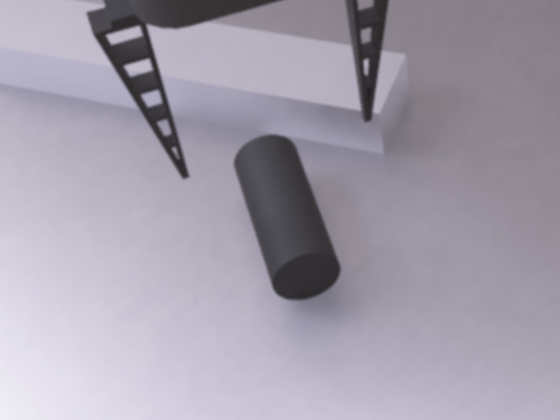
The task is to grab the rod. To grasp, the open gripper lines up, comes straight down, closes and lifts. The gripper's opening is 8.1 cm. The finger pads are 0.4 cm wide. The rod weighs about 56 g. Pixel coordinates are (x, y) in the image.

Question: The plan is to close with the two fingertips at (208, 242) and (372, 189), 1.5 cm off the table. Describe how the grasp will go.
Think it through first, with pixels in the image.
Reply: Way in: clear.
The fingers overlap it by 1.7 cm from their tips.
Width at the pads: 3.1 cm
Once gripped, the pads press on it head-on.
Weight: about 56 g
Center of mass: (285, 215), 0.0 cm horizontally from the middle of where it's gripped
The pads can hold that.
Answer: It's held firmly, and lifts cleanly.
